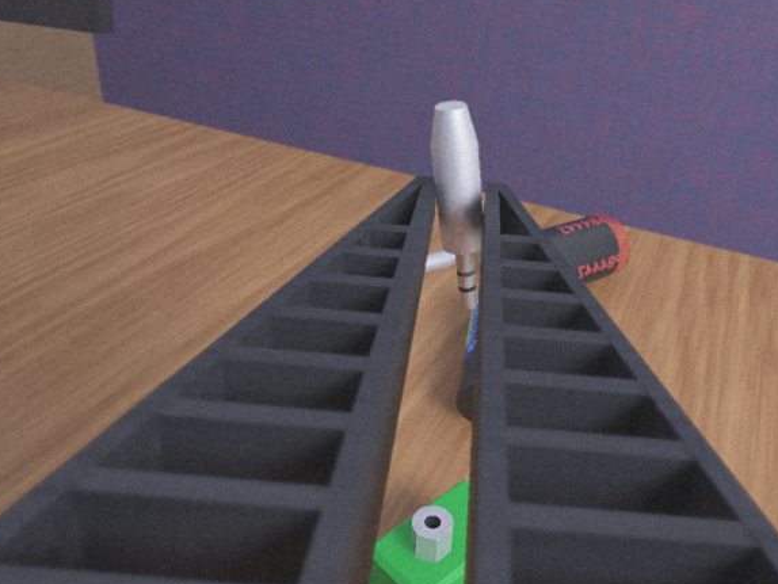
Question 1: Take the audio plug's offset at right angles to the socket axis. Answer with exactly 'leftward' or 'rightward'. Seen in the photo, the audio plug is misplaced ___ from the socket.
rightward
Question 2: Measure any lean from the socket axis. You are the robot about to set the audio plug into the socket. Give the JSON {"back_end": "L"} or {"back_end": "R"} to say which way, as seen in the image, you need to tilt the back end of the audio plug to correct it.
{"back_end": "R"}
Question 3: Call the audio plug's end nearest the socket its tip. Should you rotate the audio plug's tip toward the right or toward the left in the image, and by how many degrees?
Toward the left, 9°
